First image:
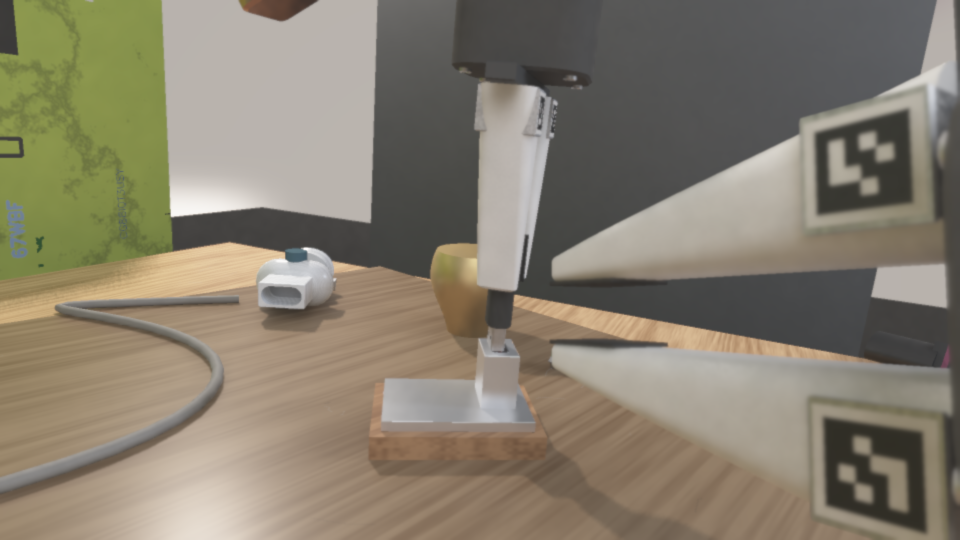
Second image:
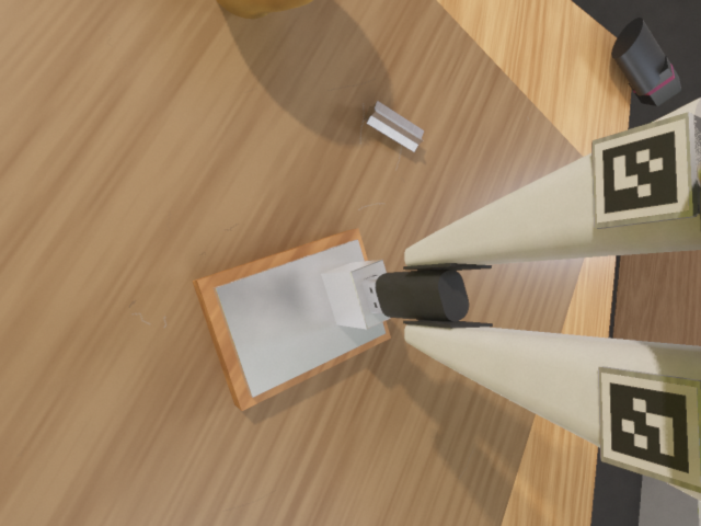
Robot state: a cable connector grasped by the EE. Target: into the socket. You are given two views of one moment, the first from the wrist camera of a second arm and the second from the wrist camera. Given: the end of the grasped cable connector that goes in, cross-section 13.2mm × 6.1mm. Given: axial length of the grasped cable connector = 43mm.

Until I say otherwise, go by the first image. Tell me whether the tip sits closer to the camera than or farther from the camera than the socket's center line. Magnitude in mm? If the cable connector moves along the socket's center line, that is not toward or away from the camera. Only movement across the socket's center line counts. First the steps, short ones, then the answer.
The first image: tip at [495, 346], socket at [498, 346]
The second image: tip at [372, 294], socket at [375, 293]
Let g be the gap along the axis, d the offset away from the first image's camera, and s the offset to the right in the first image
s ≈ -1.5 mm
In the first image it looks 0.2 mm out along the axis: 0.94 g + 0.34 d = 0.2
In the second image it looks 0.4 mm across the axis (down is positive): -0.98 d - 0.18 s = 0.4
Solving: g = 0.3 mm, d = -0.1 mm
Answer: Closer, 0.1 mm
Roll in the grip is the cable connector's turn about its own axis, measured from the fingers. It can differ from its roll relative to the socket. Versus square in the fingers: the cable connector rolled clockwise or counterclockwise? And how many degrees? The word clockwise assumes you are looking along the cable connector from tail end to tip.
Counterclockwise, 20 deg
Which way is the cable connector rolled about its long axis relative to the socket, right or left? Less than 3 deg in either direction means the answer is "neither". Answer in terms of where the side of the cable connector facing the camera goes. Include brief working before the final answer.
Across its tip, its midline runs from [488, 346] to [502, 346]
Matched to the socket, that would run from [488, 346] to [502, 346]
So it's rolled about 0°
Answer: neither
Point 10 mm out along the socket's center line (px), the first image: [500, 325]
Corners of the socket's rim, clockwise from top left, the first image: [489, 341], [503, 341], [508, 352], [493, 352]
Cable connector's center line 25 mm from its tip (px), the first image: [500, 292]
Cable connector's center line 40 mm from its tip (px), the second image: [446, 295]
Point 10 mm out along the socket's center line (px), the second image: [390, 294]
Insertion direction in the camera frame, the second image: [-0.49, 0.05, 0.87]
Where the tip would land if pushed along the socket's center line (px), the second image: [372, 294]
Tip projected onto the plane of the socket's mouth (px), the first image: [495, 346]
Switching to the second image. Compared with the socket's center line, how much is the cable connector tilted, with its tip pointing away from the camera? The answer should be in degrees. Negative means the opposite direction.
-1
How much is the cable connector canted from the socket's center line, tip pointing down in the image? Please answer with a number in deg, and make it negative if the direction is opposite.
0
